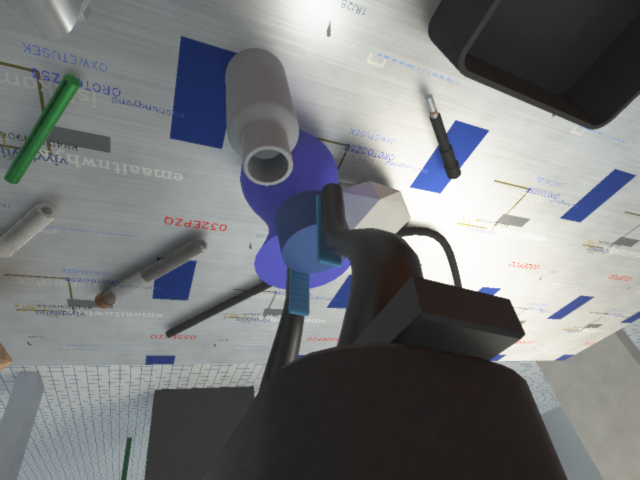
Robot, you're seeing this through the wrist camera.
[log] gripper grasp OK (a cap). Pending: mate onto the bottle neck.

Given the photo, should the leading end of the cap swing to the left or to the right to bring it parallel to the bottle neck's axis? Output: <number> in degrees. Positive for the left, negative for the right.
-3

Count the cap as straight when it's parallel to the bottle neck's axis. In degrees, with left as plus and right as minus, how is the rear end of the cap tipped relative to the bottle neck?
-3°

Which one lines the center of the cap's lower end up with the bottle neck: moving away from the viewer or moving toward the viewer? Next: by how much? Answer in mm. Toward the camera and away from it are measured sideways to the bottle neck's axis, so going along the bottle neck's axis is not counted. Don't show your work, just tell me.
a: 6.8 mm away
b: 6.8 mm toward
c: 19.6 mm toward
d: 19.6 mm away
b

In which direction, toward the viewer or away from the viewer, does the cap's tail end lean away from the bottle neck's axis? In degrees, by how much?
2° toward

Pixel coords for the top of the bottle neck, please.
(268, 166)

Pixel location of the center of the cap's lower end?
(307, 216)

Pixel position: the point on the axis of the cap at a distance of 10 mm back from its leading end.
(314, 237)

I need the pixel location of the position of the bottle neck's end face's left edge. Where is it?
(243, 170)

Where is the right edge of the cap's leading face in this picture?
(340, 209)

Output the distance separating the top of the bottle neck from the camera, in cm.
13.9 cm

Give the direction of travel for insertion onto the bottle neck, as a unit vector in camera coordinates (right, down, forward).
[-0.17, -0.74, 0.65]

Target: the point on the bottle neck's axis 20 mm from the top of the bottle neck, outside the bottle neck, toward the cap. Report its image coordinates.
(273, 204)

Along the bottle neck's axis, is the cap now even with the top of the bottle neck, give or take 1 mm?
No

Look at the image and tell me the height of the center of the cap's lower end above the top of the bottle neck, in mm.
21.4

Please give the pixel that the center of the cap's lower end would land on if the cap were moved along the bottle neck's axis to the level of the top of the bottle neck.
(299, 176)

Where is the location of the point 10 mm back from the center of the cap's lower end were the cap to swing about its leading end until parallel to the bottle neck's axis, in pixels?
(312, 238)
